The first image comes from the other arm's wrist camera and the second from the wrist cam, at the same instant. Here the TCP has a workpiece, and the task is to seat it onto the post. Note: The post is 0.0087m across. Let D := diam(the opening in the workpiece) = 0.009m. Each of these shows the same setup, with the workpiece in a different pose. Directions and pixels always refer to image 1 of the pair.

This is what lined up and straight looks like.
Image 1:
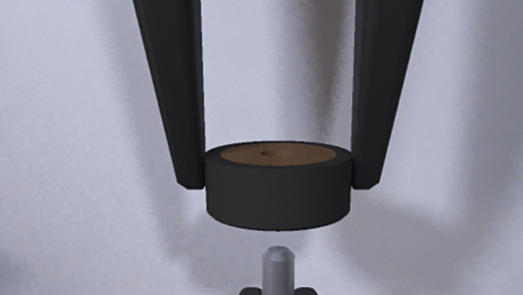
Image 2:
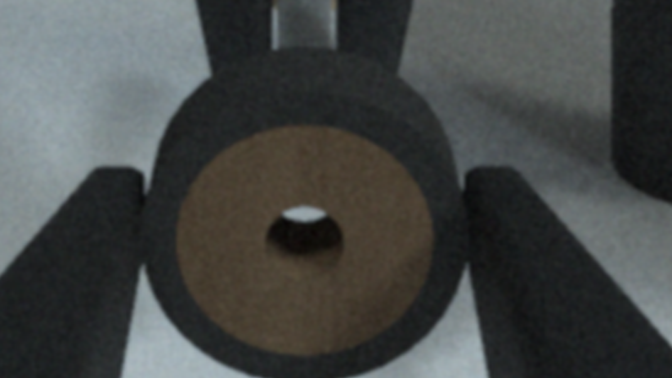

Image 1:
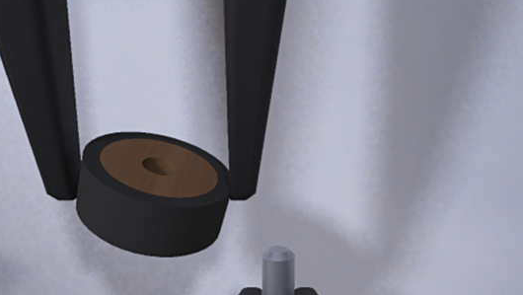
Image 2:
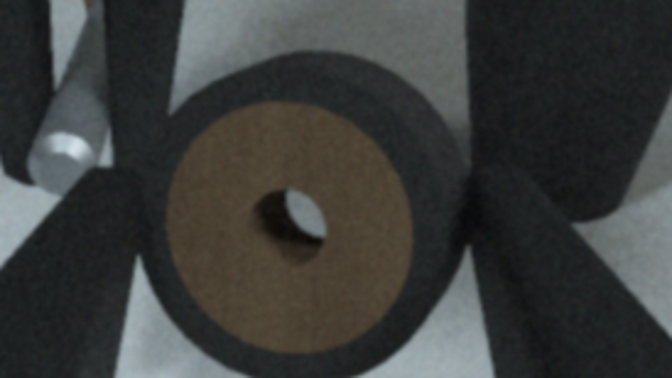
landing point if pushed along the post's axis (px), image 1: (152, 249)
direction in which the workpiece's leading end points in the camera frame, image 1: [-0.28, 0.81, 0.52]

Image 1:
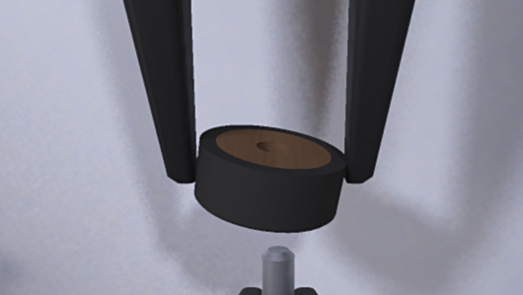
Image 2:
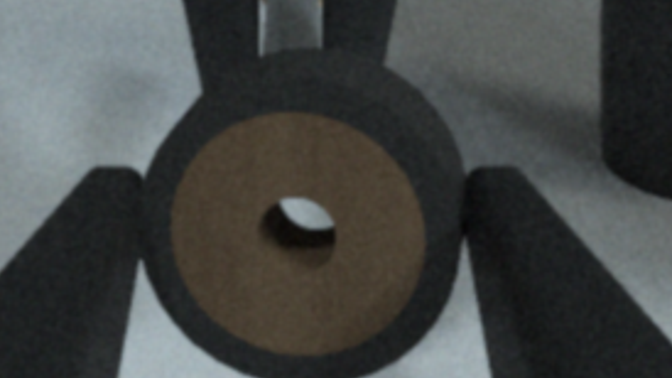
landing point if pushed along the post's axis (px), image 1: (265, 248)
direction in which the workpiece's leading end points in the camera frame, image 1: [-0.16, 0.88, 0.44]

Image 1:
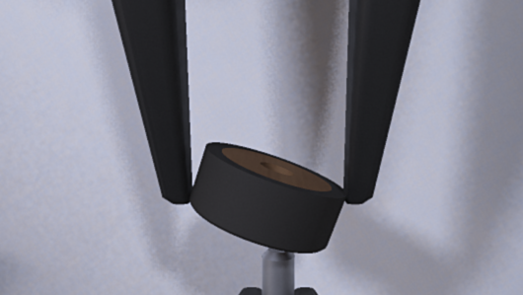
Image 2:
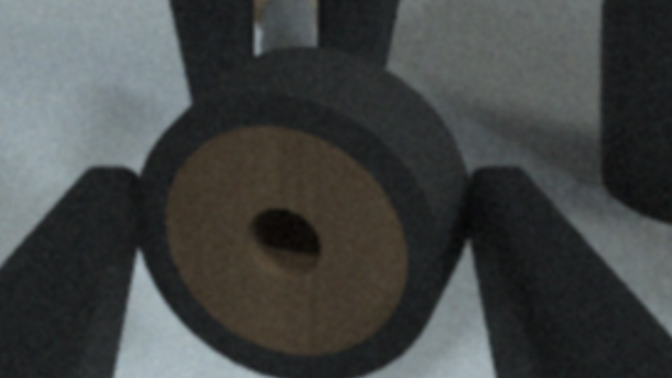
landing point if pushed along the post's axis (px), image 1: (258, 253)
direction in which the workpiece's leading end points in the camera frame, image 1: [-0.33, 0.90, 0.29]
